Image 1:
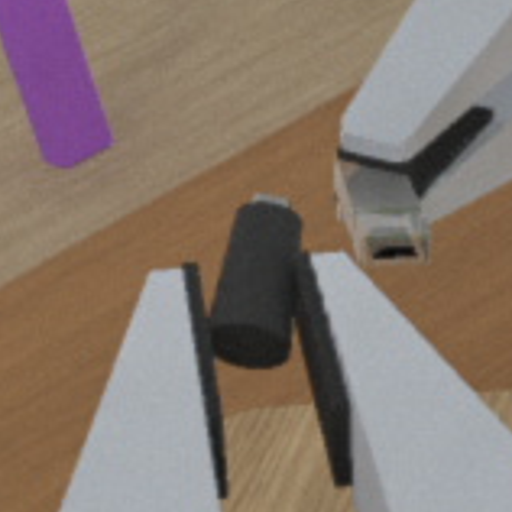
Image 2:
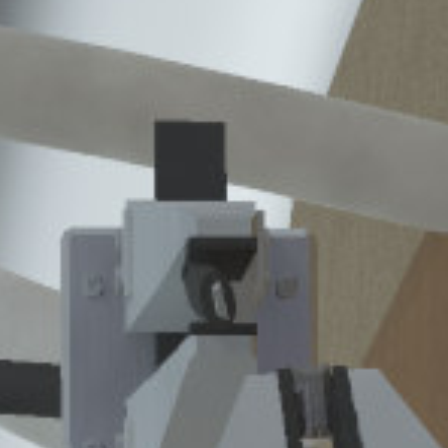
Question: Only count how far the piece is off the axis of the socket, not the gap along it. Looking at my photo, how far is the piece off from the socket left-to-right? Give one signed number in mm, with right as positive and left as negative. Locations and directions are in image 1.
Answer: -11.9 mm
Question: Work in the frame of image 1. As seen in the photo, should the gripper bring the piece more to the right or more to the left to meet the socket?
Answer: It should bring it more to the right.
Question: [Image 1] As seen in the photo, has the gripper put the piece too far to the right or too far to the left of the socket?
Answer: It has put it too far to the left.
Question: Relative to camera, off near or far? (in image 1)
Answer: Near
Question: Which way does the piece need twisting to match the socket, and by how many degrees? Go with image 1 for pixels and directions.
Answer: Counterclockwise, 9°
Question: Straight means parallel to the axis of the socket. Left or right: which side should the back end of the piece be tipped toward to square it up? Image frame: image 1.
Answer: Right
